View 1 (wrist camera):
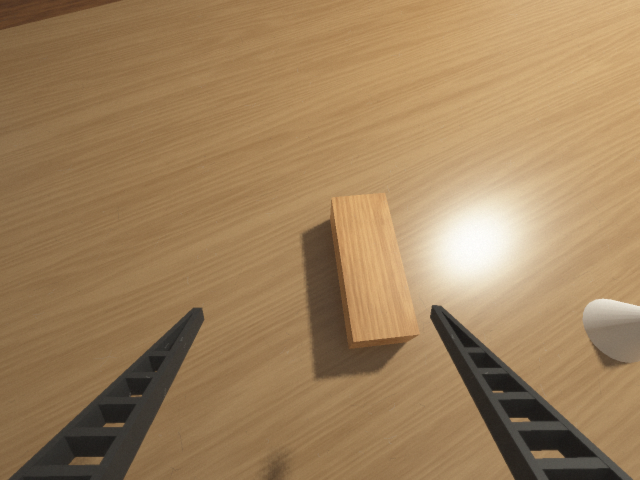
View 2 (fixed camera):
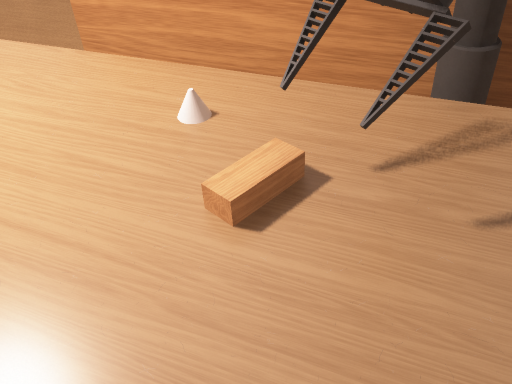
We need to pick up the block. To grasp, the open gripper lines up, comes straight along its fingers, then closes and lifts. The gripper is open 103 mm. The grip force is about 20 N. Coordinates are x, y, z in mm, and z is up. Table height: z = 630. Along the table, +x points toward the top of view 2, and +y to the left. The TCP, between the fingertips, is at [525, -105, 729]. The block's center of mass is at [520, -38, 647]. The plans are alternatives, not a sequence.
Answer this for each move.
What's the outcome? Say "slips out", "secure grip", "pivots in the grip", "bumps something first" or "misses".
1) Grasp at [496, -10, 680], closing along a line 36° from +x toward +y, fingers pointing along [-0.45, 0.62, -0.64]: misses
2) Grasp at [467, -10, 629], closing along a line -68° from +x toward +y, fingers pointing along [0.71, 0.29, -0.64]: bumps something first
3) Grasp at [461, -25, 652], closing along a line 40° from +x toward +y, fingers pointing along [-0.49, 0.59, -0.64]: bumps something first
